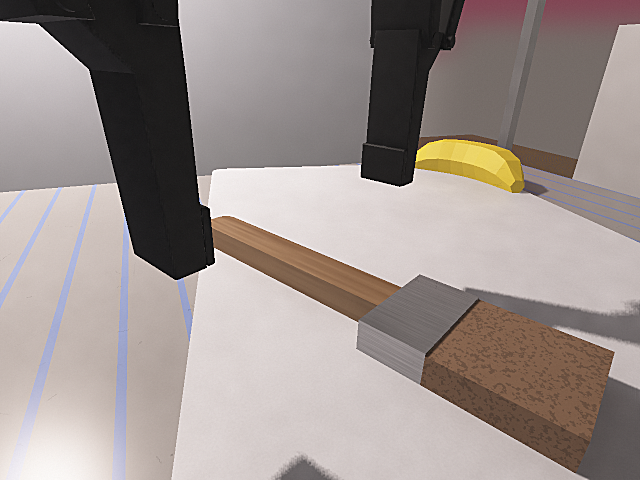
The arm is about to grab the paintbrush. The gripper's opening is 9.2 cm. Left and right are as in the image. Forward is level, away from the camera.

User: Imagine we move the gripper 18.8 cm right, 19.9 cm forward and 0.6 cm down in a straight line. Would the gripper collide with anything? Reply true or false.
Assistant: false
